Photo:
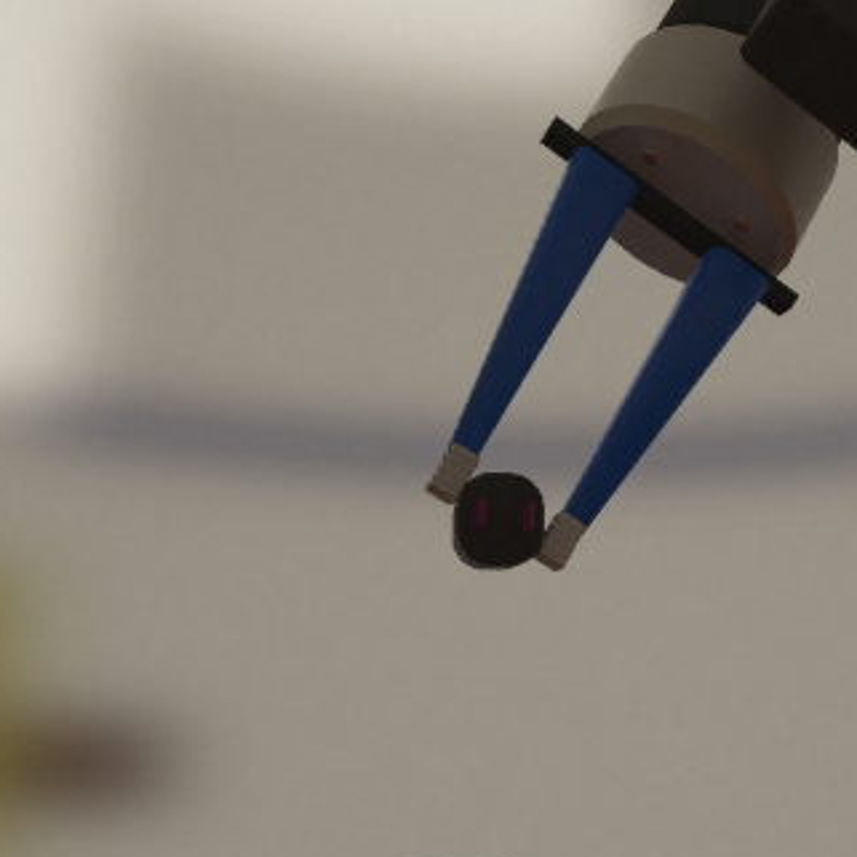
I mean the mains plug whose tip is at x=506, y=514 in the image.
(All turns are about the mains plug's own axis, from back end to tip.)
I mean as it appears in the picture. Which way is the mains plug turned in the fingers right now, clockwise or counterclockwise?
counterclockwise

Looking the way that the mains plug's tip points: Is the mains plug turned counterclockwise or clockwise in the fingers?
clockwise

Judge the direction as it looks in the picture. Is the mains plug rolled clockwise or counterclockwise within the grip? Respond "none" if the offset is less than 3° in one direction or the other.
counterclockwise

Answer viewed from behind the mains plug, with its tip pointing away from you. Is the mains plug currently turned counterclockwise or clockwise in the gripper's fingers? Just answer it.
clockwise
